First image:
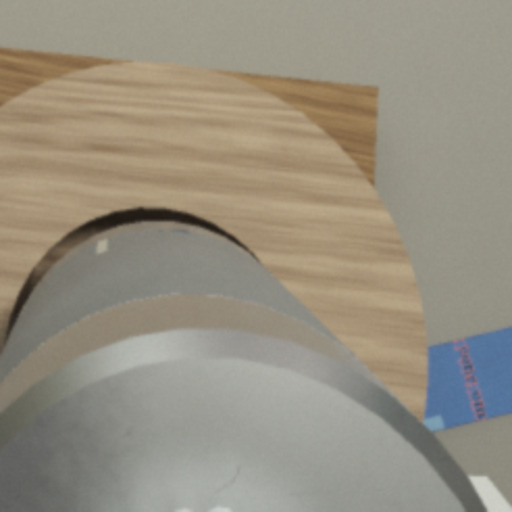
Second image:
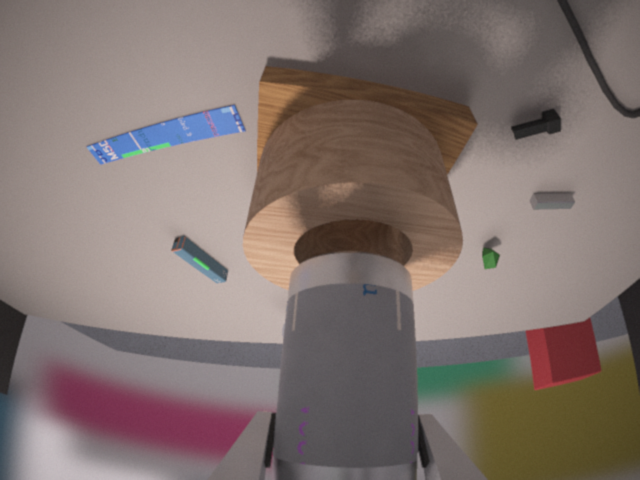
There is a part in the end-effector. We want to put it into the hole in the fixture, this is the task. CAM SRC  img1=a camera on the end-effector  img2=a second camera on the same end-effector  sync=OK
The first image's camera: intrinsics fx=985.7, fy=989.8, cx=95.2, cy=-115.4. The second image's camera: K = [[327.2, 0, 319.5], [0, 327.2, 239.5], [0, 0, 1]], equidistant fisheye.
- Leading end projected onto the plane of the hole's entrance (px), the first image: [157, 363]
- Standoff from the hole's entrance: 13 mm
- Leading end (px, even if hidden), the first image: [159, 382]
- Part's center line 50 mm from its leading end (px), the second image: [348, 389]
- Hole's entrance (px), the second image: [353, 255]
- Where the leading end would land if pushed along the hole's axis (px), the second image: [350, 254]
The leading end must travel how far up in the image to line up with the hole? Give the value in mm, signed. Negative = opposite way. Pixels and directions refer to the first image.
0
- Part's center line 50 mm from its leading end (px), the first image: [177, 481]
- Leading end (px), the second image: [350, 279]
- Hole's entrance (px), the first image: [150, 362]
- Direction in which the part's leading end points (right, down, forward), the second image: [0.06, -0.84, 0.54]
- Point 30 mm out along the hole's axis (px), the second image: [353, 313]
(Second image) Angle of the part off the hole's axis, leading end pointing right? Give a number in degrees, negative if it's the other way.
1
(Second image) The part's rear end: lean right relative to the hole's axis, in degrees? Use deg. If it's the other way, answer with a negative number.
-1
